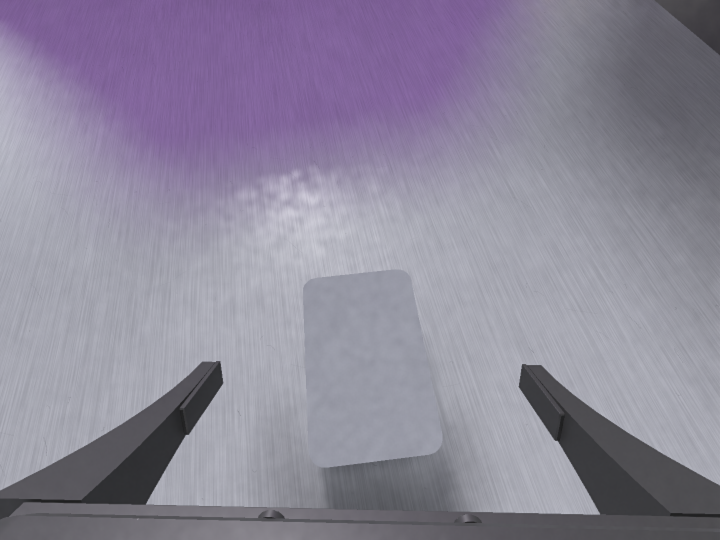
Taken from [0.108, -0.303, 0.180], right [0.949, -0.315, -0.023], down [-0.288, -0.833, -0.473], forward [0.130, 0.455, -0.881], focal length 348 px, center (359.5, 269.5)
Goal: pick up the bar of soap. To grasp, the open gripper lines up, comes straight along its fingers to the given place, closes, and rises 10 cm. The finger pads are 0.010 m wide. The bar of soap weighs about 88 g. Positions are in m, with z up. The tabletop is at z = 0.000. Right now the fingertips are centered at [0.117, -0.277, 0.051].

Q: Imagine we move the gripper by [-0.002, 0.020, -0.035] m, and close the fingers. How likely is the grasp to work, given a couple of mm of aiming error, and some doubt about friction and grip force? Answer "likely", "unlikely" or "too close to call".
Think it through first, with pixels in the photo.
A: Open fingertips: [238, 349] and [464, 351]
Their height above the table: 0.015 m
Way in: clear.
The fingers overlap it by 0.018 m from their tips.
Width at the pads: 0.054 m
Once gripped, the pads press on it about 5° from head-on.
Weight: about 88 g
Center of mass: [365, 362]
The pads can hold that.
Answer: likely

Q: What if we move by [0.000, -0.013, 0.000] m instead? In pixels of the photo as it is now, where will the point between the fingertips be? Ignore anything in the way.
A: [381, 409]

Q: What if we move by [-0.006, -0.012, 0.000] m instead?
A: [364, 412]

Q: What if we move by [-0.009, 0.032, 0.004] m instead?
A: [321, 300]

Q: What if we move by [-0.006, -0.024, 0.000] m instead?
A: [375, 450]

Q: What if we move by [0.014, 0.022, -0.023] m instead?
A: [383, 327]

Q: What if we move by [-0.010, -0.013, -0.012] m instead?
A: [356, 421]

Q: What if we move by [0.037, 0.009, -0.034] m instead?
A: [437, 345]

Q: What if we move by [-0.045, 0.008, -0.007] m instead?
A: [249, 396]
